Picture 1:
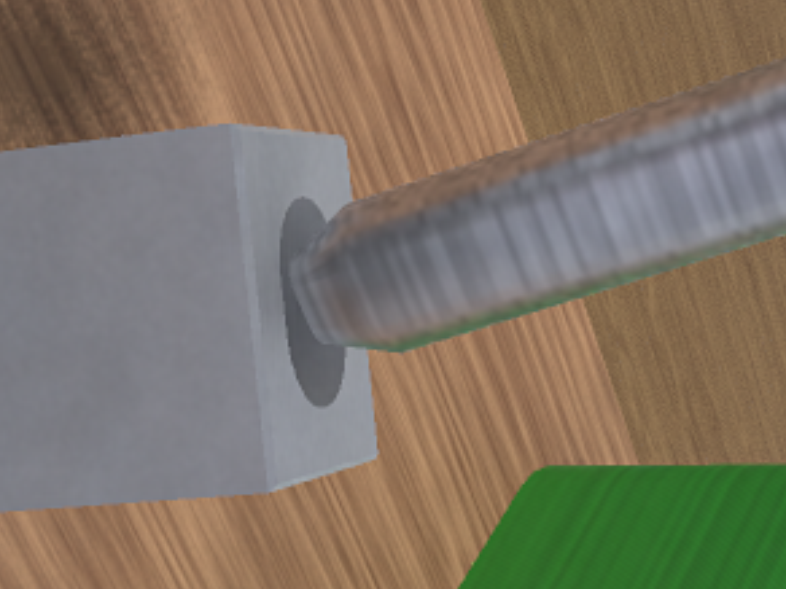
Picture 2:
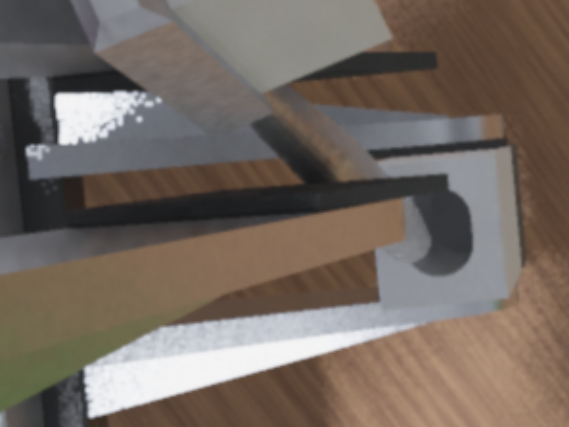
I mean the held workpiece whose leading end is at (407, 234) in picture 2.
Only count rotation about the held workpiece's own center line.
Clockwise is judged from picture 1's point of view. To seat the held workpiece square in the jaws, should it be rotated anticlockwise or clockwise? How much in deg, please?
20° clockwise
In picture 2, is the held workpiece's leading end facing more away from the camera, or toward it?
away
